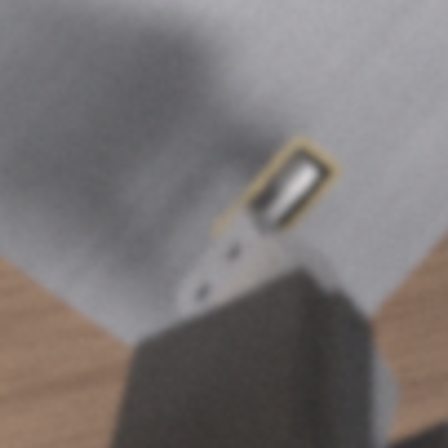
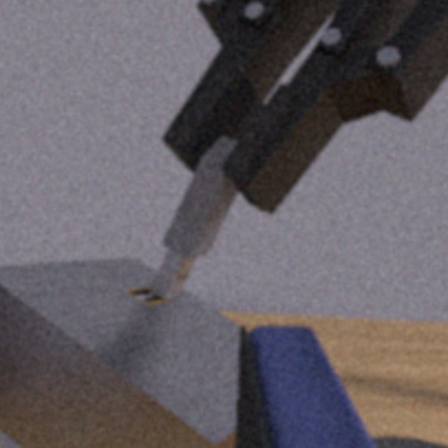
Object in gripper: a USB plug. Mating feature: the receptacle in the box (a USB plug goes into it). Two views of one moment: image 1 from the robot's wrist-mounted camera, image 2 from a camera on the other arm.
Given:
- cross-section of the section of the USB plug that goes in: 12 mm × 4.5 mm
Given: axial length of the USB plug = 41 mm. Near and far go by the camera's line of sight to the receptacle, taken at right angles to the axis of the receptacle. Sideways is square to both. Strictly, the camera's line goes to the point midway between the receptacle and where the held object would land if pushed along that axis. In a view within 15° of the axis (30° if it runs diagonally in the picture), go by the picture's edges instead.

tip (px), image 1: (225, 257)
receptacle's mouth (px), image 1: (277, 202)
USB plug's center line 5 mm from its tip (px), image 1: (235, 279)
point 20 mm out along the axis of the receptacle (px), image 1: (320, 290)
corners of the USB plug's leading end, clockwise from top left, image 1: (243, 201), (278, 221), (209, 311), (173, 291)
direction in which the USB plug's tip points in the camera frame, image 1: [-0.21, -0.25, 0.95]
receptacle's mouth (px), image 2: (149, 295)
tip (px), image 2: (164, 292)
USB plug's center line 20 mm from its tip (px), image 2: (199, 220)
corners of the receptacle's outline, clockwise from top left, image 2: (129, 291), (152, 288), (168, 298), (146, 303)
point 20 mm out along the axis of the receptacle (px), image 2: (187, 222)
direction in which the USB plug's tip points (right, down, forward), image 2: [-0.43, 0.90, 0.09]
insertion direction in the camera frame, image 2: [-0.46, 0.88, 0.12]
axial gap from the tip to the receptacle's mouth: 0.3 mm
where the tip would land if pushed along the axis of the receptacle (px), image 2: (163, 293)
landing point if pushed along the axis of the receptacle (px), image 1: (225, 255)
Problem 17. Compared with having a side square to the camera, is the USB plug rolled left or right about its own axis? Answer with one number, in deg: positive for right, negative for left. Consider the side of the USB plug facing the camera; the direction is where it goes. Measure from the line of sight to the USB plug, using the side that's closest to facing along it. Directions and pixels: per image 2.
-15
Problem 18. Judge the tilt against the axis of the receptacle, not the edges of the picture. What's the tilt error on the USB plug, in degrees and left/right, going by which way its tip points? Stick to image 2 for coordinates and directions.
2° right
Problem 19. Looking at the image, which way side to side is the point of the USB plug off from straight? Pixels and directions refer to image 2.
Right
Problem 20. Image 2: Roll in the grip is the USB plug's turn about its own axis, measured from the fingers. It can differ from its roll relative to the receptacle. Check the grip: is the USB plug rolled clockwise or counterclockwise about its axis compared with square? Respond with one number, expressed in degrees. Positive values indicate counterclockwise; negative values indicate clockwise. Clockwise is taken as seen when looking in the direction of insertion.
19
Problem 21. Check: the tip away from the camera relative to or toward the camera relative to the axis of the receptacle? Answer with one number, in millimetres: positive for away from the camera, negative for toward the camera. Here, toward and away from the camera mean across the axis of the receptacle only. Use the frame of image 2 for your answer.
7.1
